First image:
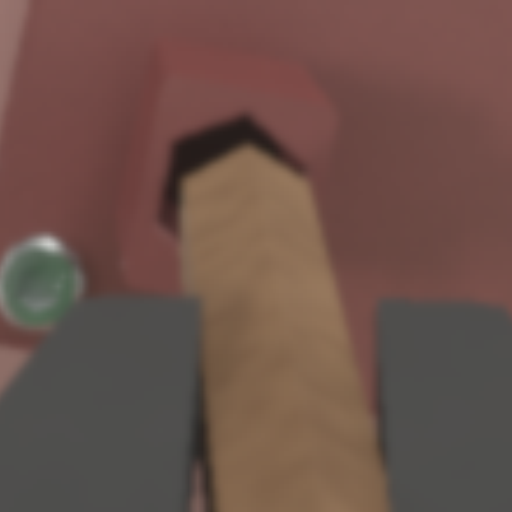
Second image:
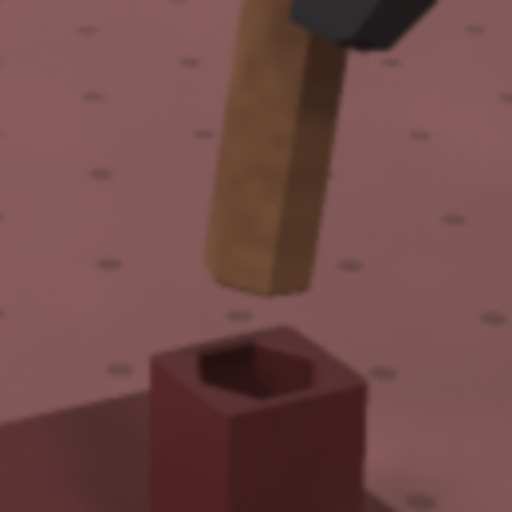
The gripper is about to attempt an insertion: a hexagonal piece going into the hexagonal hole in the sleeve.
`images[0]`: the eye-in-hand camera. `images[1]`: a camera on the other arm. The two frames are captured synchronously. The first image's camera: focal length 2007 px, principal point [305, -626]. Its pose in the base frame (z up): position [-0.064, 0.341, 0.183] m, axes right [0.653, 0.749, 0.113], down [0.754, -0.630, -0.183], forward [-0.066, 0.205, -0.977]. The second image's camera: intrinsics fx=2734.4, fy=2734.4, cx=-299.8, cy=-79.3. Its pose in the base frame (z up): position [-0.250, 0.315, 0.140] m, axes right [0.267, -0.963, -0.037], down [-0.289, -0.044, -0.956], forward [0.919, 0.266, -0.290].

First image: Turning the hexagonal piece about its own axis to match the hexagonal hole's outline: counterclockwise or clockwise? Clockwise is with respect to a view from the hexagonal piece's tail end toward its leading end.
clockwise
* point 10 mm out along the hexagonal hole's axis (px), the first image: [243, 228]
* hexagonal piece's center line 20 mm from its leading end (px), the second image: [290, 53]
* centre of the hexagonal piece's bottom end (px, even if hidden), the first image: [243, 215]
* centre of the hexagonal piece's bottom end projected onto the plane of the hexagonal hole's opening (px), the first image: [233, 188]
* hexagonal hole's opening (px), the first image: [231, 195]
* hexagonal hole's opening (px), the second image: [257, 368]

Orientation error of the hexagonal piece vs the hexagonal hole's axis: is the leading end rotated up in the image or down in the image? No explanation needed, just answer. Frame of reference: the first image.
up

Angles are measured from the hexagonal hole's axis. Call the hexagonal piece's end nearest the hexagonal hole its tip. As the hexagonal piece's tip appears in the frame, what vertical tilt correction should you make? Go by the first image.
Tip tilted down
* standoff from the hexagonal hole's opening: 8.4 mm
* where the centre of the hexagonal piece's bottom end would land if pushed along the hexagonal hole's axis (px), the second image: [252, 369]

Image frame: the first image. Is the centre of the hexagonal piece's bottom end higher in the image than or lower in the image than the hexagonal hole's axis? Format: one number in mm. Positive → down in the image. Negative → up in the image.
-0.5
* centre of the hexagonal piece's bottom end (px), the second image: [254, 279]
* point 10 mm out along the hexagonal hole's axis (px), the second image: [260, 261]

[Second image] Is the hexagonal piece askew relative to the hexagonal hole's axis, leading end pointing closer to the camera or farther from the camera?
closer
